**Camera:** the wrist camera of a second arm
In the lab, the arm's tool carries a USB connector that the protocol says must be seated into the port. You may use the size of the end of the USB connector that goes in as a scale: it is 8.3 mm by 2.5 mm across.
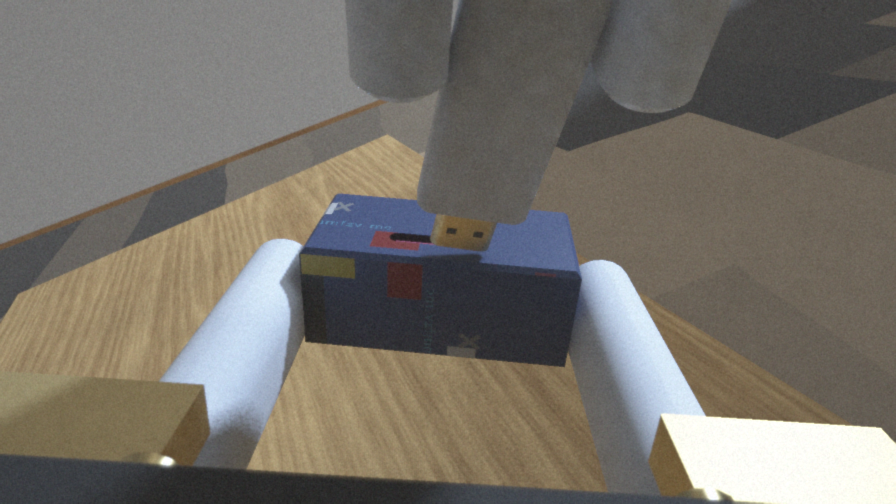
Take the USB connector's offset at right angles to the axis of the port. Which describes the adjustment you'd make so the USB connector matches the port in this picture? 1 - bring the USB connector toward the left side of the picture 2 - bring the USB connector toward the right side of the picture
1
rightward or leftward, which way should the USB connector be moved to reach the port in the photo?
leftward
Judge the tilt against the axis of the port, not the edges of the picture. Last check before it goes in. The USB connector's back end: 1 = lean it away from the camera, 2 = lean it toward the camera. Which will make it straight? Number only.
1
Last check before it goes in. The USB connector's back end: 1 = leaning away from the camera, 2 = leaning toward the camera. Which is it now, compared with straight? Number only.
2
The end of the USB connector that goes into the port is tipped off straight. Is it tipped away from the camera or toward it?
away
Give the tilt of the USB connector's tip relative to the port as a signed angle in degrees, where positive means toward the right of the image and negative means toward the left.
-9°
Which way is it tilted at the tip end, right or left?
left
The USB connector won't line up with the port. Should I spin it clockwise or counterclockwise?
Spin it 8° clockwise.
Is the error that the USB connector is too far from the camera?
No
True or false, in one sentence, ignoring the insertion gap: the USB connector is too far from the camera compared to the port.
False, it is not too far from the camera.
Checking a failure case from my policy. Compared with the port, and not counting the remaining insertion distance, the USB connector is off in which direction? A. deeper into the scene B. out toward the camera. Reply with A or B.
B
